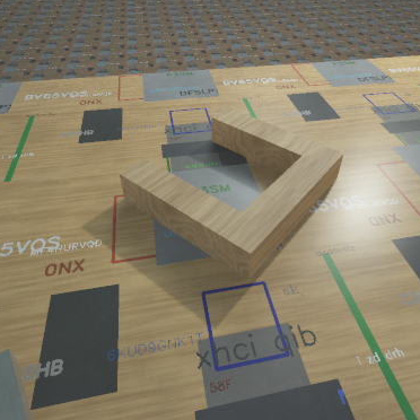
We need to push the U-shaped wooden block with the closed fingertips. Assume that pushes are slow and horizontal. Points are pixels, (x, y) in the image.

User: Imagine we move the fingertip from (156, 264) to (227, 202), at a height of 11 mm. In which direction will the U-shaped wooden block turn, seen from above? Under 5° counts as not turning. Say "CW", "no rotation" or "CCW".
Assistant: no rotation
